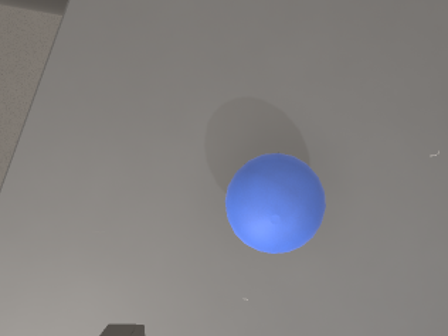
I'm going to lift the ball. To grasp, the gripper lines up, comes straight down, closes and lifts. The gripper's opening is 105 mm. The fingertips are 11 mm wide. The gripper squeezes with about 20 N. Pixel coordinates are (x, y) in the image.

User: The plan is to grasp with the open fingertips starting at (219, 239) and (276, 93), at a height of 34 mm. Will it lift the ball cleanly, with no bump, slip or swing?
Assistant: No.
